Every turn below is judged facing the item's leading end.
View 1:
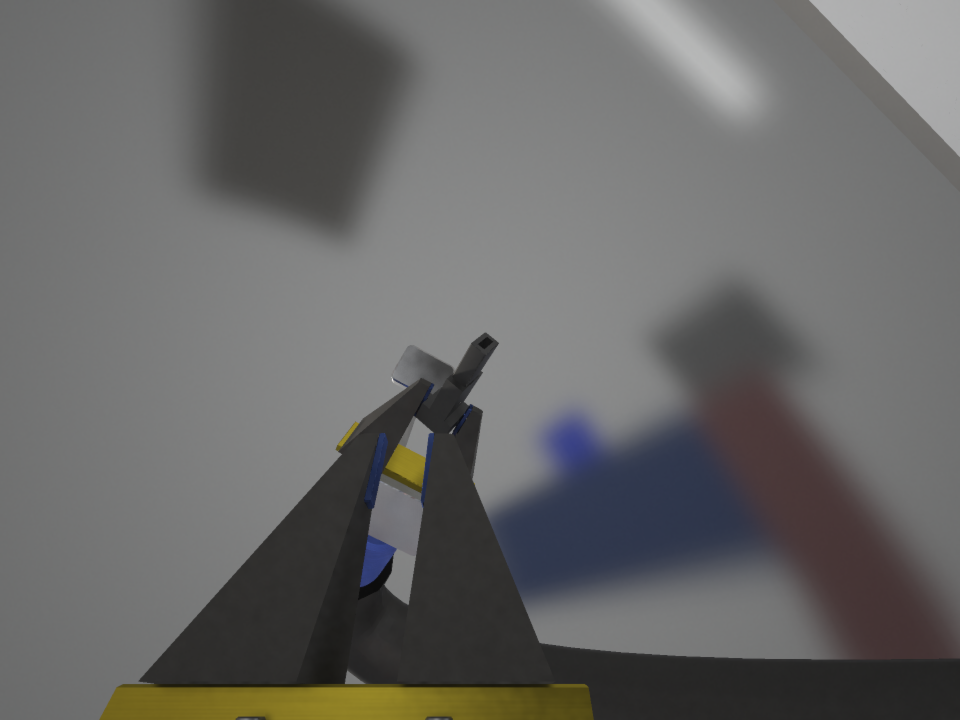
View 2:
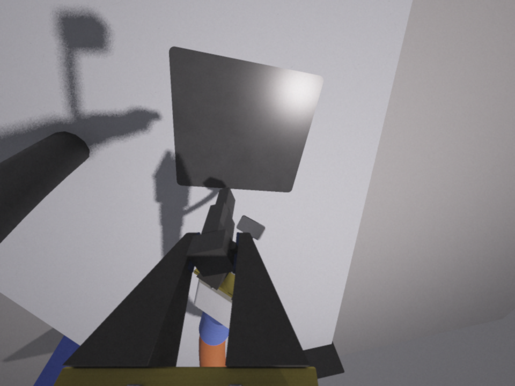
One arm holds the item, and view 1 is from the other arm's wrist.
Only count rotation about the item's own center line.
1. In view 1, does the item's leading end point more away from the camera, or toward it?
Toward
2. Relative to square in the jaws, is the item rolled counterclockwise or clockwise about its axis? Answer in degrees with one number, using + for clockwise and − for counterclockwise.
16
